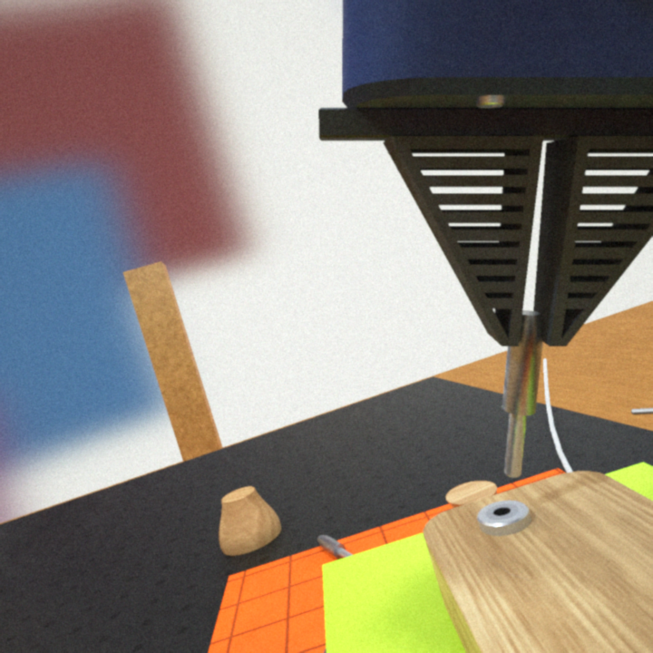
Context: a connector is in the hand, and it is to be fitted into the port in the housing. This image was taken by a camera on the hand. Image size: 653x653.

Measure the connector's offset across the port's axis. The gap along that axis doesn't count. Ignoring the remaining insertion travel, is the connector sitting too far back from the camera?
Yes.
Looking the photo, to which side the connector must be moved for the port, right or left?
Left
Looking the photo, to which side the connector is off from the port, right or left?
Right
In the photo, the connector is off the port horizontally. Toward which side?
The right side
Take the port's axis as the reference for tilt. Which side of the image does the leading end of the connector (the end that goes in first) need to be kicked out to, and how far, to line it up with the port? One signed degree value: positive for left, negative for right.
-19°
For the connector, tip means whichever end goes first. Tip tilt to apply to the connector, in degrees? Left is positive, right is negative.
-19°
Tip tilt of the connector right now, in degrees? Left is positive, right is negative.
+19°
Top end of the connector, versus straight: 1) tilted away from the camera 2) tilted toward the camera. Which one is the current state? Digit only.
2
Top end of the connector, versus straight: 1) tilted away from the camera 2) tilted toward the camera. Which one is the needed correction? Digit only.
1
